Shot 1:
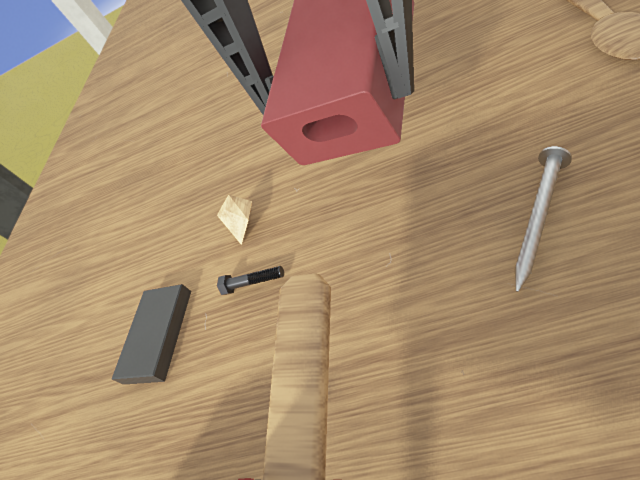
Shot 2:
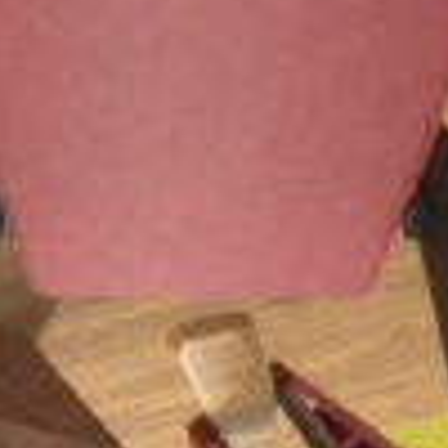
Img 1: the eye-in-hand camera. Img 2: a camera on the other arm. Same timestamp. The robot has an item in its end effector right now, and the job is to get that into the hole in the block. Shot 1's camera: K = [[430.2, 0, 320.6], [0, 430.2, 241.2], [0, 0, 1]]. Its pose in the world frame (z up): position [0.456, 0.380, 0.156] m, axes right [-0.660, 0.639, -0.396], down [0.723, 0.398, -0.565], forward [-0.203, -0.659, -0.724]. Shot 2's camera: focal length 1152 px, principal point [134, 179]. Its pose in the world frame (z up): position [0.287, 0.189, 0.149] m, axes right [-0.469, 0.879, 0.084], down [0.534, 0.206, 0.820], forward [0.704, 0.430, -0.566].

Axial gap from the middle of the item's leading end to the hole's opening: 55.3 mm
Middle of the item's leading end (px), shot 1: [305, 276]
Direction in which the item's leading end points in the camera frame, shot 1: [0.04, -0.88, 0.47]
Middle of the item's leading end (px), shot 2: [207, 326]
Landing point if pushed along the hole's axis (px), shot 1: [331, 132]
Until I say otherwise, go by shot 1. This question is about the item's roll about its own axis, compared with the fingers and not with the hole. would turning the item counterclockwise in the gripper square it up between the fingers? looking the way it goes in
no
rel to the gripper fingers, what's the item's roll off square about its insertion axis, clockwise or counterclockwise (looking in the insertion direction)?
counterclockwise
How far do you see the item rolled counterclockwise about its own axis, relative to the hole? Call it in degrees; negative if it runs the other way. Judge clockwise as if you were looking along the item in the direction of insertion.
-12
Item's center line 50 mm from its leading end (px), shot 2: [238, 396]
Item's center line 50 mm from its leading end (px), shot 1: [294, 457]
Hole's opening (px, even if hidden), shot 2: [210, 216]
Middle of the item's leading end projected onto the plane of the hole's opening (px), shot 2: [209, 200]
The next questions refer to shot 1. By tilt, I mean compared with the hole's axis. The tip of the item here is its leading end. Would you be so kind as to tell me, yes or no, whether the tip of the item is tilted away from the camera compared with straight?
Yes
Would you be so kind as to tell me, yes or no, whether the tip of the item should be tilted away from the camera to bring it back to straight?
No
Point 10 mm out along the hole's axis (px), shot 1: [324, 152]
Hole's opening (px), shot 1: [329, 129]
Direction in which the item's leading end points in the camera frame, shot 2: [-0.19, -0.42, -0.89]
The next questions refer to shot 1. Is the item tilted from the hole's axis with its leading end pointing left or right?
Left
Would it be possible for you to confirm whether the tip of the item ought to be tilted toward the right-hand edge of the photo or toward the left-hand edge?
It ought to be tilted toward the right-hand edge.
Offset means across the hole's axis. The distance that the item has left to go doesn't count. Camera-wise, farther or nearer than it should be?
Farther
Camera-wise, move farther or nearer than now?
Nearer
